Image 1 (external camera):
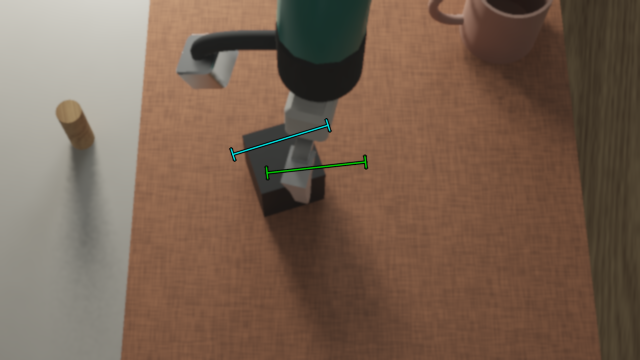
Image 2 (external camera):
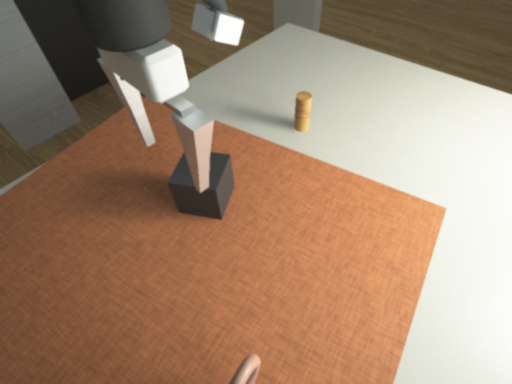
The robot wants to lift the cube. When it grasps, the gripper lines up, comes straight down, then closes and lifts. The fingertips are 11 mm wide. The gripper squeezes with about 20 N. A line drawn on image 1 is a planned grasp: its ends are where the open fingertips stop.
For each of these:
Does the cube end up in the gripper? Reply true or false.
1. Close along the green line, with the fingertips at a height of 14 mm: false
